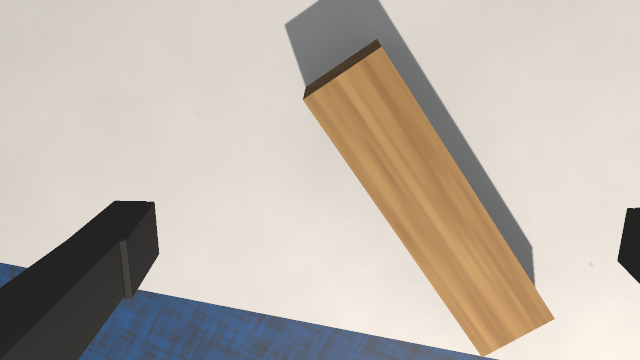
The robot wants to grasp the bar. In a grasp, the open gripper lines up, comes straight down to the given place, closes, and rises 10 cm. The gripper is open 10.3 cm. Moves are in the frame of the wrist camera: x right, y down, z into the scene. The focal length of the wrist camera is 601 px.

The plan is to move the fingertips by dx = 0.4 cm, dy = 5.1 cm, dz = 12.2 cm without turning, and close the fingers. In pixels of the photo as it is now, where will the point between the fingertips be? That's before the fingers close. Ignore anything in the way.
[365, 326]

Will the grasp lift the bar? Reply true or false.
false
